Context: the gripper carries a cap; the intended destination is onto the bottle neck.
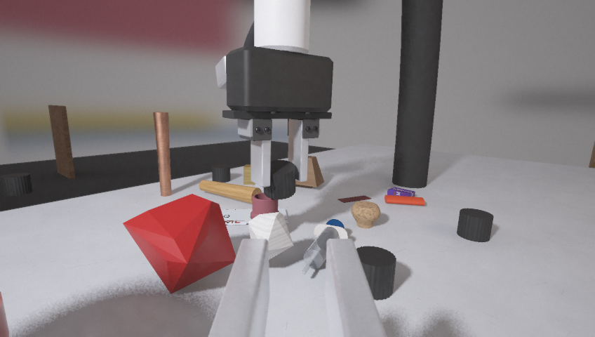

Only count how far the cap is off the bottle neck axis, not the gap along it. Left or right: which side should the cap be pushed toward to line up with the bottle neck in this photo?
left
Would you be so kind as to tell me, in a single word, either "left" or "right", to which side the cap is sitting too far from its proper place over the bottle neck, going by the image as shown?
right
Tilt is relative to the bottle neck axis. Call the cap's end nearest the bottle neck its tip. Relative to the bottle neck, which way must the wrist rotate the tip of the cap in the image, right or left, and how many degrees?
Left, 4 degrees
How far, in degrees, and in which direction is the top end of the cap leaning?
4° to the left
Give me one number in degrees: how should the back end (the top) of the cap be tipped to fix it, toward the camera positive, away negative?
-15°
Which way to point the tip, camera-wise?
Toward the camera.
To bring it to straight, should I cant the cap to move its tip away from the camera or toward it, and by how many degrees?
Tip toward the camera, 15°
